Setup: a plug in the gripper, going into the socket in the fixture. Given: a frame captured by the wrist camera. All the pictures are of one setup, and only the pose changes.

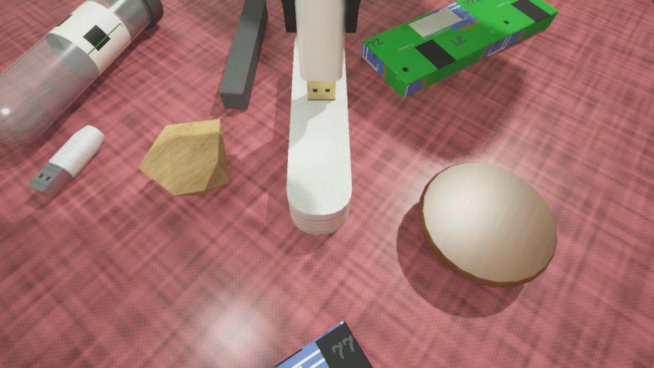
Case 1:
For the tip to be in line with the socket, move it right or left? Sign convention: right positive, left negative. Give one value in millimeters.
0.0
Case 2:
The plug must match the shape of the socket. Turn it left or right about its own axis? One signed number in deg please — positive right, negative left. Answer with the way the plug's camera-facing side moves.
0
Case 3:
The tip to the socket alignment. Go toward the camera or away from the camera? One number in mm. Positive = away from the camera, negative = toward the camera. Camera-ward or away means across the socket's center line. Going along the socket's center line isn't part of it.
0.0
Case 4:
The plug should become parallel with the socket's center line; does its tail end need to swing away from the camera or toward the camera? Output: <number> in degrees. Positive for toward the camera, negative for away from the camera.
0
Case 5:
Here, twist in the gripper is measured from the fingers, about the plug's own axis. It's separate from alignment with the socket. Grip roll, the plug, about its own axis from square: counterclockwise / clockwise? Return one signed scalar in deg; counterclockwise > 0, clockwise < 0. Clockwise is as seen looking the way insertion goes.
0
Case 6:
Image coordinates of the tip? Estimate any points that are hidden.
(321, 96)

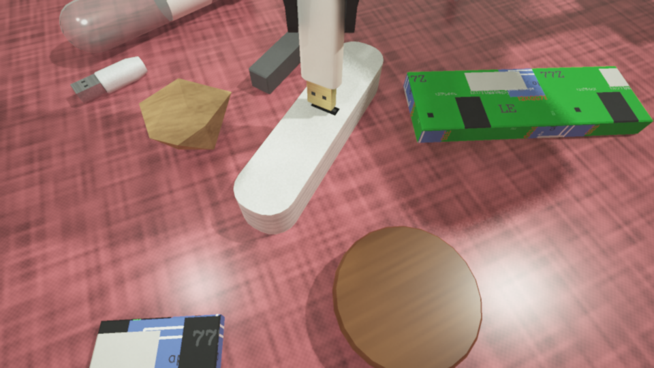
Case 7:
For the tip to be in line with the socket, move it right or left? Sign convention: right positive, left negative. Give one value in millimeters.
1.6
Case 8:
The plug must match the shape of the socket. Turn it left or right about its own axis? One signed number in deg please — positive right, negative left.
3
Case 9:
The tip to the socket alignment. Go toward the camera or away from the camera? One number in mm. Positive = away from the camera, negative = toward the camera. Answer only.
-0.1
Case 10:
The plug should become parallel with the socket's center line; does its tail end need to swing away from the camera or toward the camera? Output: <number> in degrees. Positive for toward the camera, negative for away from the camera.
8
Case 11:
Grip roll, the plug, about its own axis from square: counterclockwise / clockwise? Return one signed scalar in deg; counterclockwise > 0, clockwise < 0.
-31
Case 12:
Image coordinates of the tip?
(321, 103)

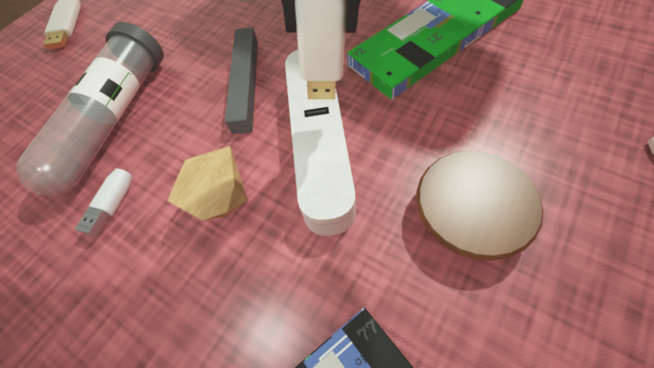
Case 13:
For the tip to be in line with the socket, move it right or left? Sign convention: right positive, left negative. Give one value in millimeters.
-3.4
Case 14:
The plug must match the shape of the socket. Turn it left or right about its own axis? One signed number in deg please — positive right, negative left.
6
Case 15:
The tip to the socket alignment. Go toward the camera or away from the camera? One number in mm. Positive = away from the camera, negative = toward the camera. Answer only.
5.7
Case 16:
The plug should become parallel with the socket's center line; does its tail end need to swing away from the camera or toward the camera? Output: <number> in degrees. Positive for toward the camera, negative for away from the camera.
0
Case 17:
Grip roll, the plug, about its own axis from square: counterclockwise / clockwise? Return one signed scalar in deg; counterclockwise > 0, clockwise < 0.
0
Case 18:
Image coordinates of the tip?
(321, 96)
